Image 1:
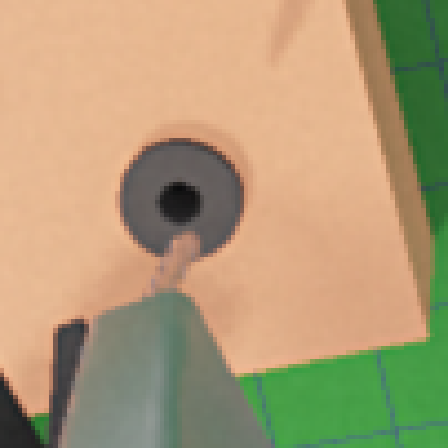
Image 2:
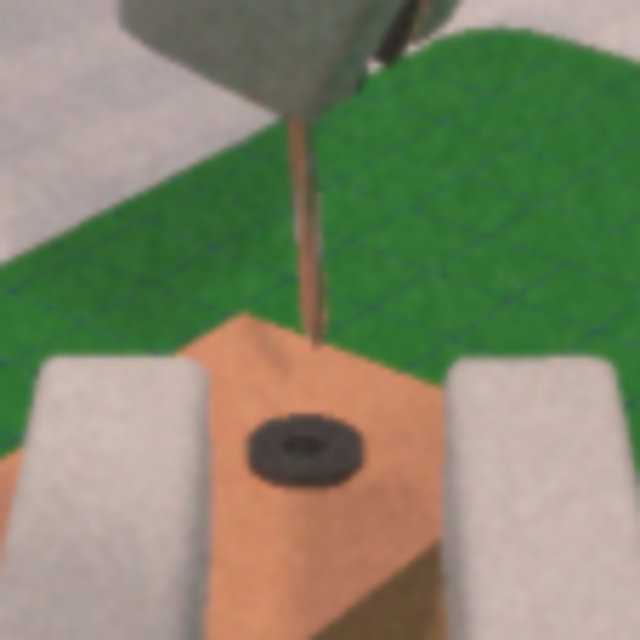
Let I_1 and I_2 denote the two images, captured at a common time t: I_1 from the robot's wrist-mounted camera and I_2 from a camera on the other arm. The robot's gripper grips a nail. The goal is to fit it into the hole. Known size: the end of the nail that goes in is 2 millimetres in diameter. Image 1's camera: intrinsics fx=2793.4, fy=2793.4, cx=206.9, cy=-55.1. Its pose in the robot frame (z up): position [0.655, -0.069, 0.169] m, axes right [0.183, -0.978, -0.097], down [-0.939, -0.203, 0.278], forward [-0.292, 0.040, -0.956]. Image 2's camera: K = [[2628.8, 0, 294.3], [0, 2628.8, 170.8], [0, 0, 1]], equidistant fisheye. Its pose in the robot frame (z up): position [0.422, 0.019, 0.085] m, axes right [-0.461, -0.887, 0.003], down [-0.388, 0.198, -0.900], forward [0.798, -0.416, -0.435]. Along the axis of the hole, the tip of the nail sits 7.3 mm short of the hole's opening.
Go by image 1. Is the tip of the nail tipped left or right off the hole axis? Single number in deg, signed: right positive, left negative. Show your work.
Tip at [193, 231]
10 mm back along its center line: [162, 290]
If it were straight, that would be at [178, 287]
The difference has a component of 14.9 px left
At about 14.74 px/mm, that's 14.9 / 14.74 = 1.0 mm
Its back end leans asin(1.0 / 10) = 6° that way, so its tip points right
Final answer: 6
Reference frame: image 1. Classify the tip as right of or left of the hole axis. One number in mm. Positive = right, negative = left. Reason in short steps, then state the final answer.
Tip at [193, 231], hole at [180, 203]
Gap along the axis ≈ 7.3 mm
Pushed straight in, it lands at [203, 194]
Its miss has a component of 20.2 px right
Scale that way ≈ 13.55 px/mm
Offset = 20.2 / 13.55 = 1.5 mm
Final answer: 1.5
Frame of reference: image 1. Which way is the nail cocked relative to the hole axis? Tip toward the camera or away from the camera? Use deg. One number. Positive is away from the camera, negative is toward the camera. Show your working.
If it were straight, the nail would be seen about 23° from end-on
It's seen about 27° from end-on
Its back end leans 27 - 23 = 4° away from the camera, so its tip points toward the camera
Final answer: -4
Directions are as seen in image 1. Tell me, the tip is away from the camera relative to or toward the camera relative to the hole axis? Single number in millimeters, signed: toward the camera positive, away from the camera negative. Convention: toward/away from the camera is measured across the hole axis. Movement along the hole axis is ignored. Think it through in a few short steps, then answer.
Image 1: tip at [193, 231], hole at [180, 203]
Image 2: tip at [317, 351], hole at [305, 444]
Let g be the gap along the axis, d the offset away from image 1's camera, and s the offset to the right in image 1
s ≈ 1.5 mm
In image 1 it looks 1.7 mm out along the axis: 0.38 g + 0.92 d - 0.01 s = 1.7
In image 2 it looks 7.1 mm out along the axis: 0.85 g - 0.48 d + 0.21 s = 7.1
Solving: g = 7.3 mm, d = -1.2 mm
Final answer: 1.2
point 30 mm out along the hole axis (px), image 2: [307, 92]
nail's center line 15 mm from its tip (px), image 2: [305, 186]
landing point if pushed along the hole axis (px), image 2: [316, 432]
